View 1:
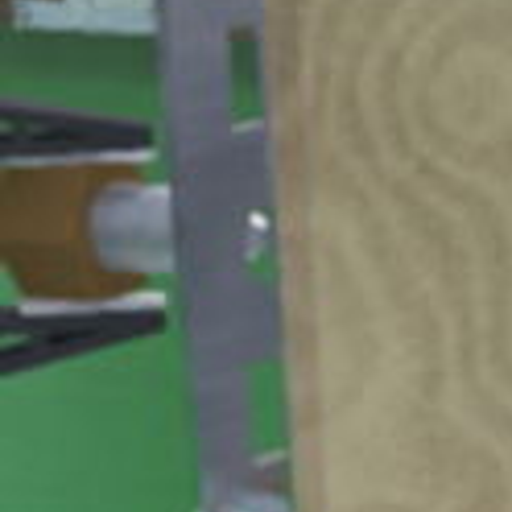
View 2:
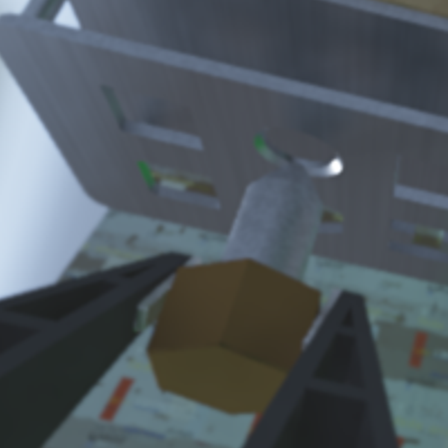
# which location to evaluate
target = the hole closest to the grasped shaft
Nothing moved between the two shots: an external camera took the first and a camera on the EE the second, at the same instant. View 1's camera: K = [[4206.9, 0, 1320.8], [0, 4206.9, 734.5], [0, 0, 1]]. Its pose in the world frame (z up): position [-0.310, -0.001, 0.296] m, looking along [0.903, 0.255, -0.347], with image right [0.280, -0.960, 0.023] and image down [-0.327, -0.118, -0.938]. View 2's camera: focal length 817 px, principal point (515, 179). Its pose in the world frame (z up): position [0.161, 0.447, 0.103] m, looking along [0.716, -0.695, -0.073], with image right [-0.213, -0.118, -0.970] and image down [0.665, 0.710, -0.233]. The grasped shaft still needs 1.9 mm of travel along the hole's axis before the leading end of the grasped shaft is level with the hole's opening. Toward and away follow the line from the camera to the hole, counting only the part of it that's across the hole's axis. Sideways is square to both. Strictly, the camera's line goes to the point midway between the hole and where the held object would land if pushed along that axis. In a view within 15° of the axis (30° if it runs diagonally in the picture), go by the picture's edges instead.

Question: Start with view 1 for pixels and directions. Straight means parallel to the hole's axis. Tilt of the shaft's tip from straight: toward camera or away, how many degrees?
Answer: Away, 8.9°
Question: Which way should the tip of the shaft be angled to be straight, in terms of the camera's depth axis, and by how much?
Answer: Toward the camera, 8.9°
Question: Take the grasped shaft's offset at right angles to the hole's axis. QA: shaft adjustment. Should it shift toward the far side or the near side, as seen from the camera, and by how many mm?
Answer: Near side, 2.0 mm
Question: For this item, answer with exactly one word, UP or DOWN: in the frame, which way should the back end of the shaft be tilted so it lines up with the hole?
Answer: UP
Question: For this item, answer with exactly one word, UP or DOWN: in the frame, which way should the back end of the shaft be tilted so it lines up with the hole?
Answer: UP
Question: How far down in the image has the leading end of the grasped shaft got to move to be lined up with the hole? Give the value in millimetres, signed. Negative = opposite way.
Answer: 0.5
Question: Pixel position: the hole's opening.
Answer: (266, 238)
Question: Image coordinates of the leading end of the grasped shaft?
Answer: (266, 235)
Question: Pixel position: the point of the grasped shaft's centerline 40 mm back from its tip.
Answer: (58, 223)
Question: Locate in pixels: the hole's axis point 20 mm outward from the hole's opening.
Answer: (175, 221)
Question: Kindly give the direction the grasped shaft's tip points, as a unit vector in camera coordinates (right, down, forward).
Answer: [0.94, 0.09, -0.34]
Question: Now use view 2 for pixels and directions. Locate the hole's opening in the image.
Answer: (297, 153)
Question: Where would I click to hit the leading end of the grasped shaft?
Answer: (296, 167)
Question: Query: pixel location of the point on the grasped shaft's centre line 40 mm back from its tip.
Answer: (233, 358)
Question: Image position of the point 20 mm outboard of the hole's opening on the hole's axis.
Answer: (264, 248)
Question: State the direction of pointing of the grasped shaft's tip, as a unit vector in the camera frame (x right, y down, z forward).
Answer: [0.08, -0.77, 0.64]
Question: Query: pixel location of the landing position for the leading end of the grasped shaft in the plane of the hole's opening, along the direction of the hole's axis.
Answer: (299, 158)
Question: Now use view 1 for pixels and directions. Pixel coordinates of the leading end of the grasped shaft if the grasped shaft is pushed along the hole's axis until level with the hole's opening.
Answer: (275, 236)
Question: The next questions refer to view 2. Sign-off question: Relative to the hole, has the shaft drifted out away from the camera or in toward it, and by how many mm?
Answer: Out away from the camera, 2.0 mm
